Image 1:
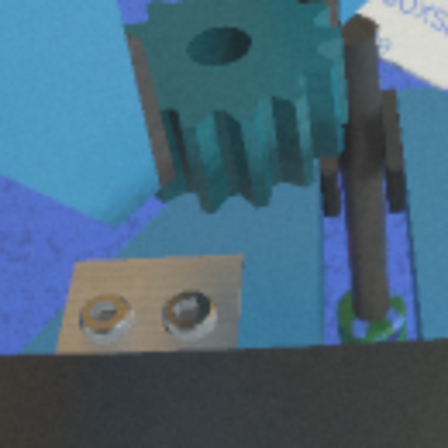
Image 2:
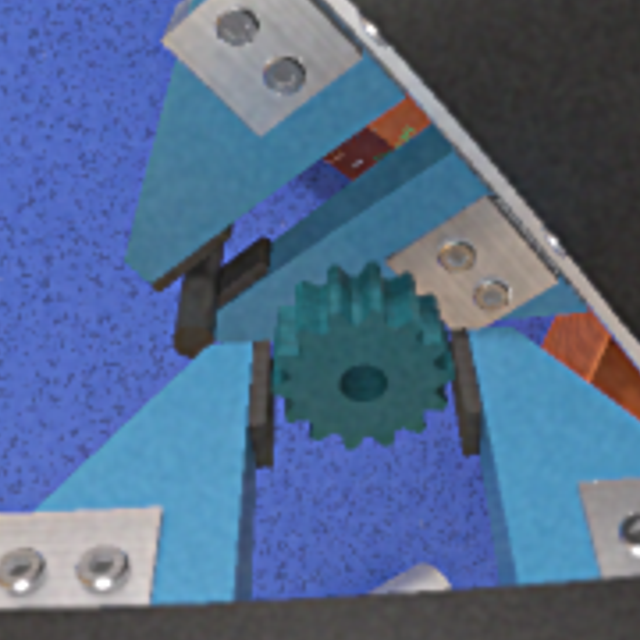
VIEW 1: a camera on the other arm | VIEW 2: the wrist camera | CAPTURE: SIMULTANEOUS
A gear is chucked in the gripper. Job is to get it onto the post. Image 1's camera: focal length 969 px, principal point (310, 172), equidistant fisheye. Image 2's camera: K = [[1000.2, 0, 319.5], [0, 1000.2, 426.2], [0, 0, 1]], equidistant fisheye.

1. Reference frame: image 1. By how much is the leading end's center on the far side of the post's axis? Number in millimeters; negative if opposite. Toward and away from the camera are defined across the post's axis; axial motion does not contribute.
-17
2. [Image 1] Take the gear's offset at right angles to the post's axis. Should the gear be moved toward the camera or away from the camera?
away from the camera
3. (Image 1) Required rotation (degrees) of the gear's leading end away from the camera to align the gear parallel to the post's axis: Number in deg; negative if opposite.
+1.2
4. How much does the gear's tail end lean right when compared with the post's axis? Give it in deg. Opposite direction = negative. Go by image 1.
-0.1
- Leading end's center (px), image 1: (234, 129)
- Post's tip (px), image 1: (352, 28)
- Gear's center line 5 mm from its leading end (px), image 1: (226, 87)
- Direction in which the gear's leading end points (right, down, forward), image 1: [0.09, 0.71, 0.70]
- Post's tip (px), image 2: (193, 342)
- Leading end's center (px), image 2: (360, 333)
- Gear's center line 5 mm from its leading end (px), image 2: (361, 358)
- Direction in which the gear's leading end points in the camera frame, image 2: [-0.01, -0.68, 0.74]
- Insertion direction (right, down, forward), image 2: [-0.02, -0.67, 0.75]
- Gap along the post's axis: 3 mm
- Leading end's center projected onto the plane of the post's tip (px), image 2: (358, 319)
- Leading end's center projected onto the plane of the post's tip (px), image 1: (238, 152)
